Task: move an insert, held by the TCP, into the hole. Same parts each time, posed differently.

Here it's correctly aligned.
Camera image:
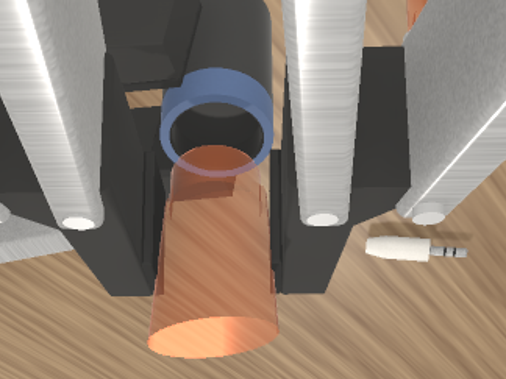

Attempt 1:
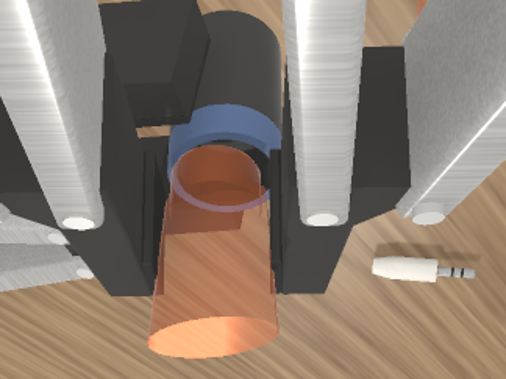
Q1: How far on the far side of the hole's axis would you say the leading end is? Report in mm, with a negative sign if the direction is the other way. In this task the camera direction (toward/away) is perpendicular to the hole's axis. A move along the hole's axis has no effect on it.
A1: 0

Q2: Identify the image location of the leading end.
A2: [216, 175]

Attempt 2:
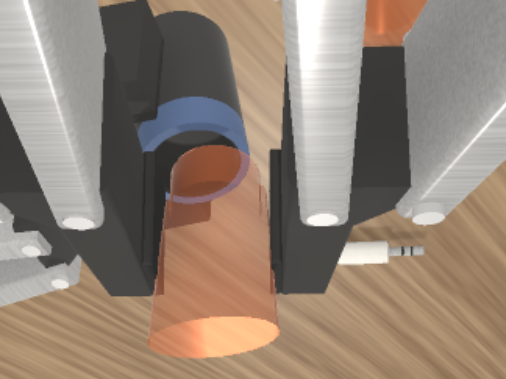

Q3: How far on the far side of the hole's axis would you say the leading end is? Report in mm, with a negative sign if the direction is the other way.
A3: -4

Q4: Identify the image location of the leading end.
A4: [216, 175]

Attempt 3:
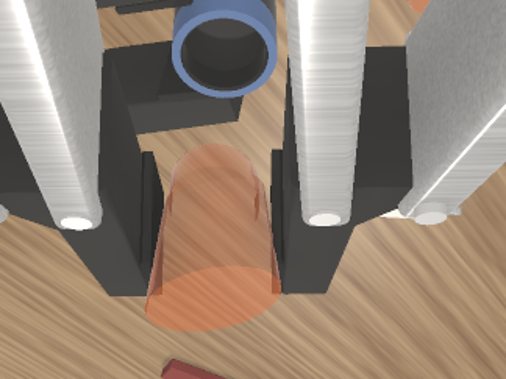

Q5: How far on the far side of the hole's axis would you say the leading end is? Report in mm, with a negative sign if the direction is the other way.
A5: 3

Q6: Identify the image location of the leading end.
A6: [214, 181]
